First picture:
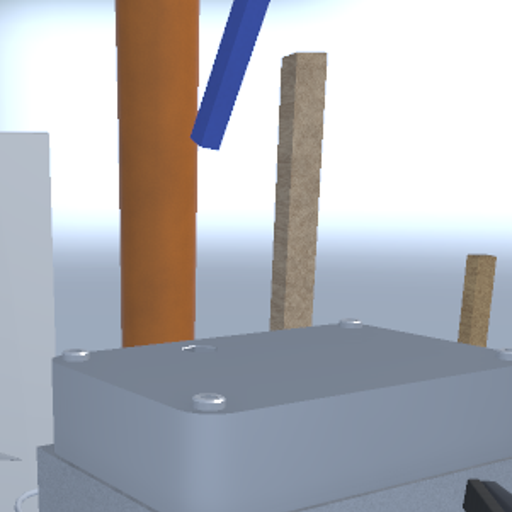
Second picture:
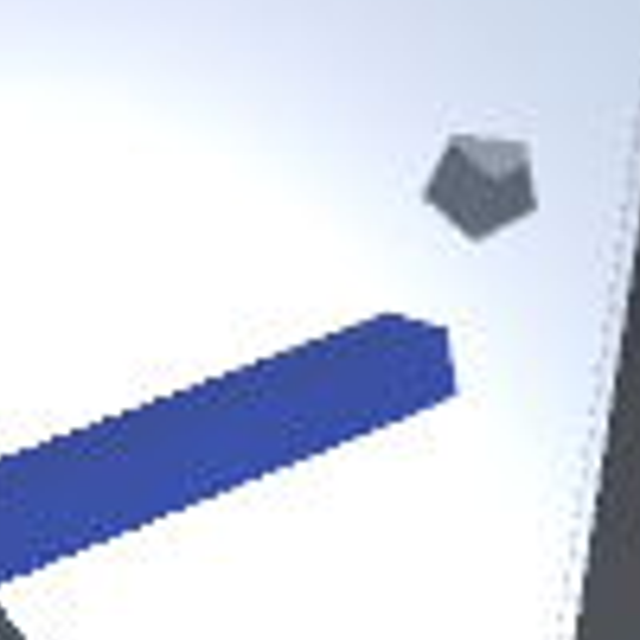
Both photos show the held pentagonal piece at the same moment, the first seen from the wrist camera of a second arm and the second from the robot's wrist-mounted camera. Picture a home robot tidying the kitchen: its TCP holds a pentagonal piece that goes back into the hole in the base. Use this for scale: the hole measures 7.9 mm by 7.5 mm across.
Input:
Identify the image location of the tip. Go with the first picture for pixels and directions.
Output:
(206, 142)

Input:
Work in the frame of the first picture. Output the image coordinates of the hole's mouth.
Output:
(200, 348)

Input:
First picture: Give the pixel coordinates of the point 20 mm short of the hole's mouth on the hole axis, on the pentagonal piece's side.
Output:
(202, 256)

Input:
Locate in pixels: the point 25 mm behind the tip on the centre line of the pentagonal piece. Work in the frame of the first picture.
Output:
(247, 17)

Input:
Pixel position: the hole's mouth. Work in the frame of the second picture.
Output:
(481, 185)

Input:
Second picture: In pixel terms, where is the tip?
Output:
(412, 364)

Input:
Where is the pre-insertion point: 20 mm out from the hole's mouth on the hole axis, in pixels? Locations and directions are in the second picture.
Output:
(455, 260)

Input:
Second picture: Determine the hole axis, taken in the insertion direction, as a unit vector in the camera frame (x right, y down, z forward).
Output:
[0.33, -0.34, 0.88]

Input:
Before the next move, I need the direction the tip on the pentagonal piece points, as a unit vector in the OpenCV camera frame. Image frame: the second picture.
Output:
[0.73, -0.26, 0.63]

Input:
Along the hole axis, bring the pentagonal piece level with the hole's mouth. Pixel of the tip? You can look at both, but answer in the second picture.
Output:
(475, 185)

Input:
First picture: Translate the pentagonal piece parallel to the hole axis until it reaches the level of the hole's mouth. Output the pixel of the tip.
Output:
(201, 349)

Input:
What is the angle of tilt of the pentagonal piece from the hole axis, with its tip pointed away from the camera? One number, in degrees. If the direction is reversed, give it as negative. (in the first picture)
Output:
22

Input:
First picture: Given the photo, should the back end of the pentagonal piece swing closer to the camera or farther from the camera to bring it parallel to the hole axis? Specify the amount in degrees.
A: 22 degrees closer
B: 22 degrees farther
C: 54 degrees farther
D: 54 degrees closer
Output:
B

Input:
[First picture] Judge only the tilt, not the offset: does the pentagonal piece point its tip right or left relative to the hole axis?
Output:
Left

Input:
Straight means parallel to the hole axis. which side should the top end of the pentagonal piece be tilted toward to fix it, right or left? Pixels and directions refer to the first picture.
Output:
left
